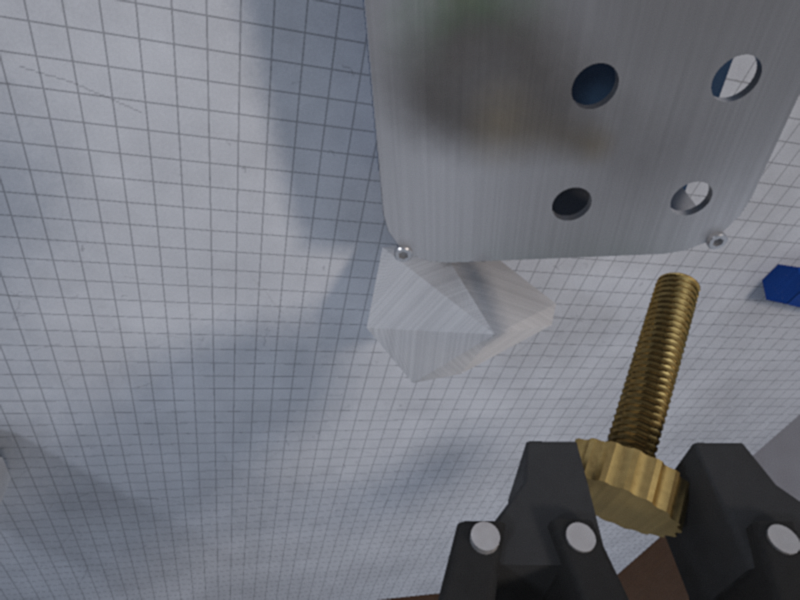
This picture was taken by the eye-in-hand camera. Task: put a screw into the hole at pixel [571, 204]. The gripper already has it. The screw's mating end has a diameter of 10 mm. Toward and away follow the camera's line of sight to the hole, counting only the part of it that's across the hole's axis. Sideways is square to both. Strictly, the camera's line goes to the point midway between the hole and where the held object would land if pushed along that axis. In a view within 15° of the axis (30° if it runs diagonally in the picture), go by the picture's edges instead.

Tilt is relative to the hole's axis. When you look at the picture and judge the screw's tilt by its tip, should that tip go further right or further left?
The tip should go further left.

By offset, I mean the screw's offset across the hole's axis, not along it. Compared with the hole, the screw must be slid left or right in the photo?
Left

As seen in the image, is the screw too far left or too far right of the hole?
Too far right

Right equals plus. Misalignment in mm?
14.6 mm
